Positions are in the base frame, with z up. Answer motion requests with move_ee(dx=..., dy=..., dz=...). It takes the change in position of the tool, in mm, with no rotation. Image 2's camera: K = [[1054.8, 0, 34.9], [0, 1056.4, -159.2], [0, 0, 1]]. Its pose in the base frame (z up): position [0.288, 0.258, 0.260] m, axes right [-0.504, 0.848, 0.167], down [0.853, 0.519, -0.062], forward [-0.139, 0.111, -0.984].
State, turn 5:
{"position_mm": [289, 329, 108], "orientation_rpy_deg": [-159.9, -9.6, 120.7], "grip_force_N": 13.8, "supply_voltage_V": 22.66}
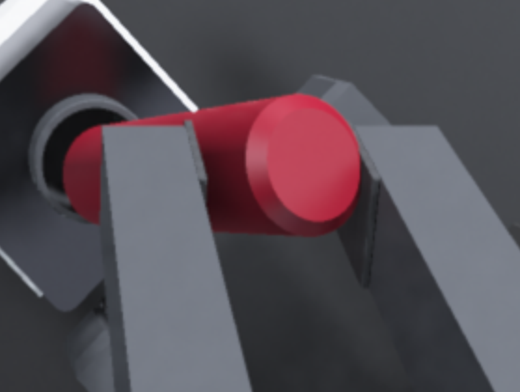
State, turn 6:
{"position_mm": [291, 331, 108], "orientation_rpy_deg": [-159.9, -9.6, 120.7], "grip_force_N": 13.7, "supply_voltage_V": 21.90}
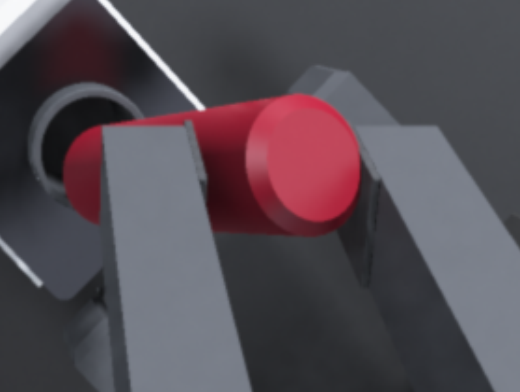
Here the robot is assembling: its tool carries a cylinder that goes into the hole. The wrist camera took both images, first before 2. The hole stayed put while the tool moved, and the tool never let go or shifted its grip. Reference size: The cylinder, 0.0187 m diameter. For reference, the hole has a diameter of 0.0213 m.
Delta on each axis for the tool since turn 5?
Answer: [2, 2, 0]

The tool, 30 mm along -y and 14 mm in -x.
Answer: move_ee(dx=-14, dy=-30, dz=0)

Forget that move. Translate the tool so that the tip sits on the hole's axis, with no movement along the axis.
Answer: move_ee(dx=-3, dy=-3, dz=0)
